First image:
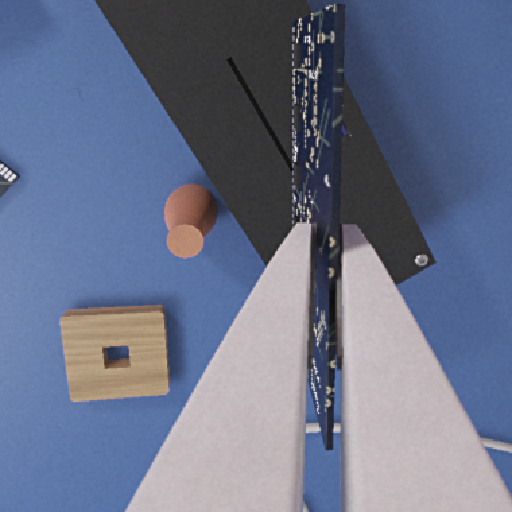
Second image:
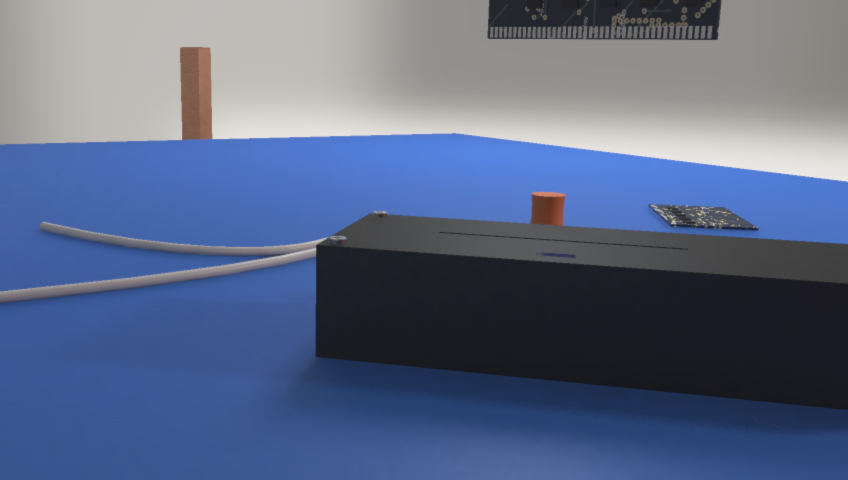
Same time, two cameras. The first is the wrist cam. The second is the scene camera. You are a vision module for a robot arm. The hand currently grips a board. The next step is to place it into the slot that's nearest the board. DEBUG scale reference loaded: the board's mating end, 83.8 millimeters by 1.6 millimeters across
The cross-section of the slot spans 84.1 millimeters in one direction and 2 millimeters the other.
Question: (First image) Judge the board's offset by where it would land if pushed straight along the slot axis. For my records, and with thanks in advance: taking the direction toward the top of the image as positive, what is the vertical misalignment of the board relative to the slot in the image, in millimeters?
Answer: +5 mm
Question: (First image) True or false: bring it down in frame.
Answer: True
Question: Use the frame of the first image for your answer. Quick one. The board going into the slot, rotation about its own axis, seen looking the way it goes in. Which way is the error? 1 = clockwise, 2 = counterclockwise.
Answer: 1
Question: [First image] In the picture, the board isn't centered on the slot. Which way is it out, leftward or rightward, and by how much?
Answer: Leftward, 4 mm
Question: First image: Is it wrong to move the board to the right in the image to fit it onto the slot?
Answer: No
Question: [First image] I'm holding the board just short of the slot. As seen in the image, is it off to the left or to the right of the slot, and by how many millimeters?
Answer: To the left, 4 mm
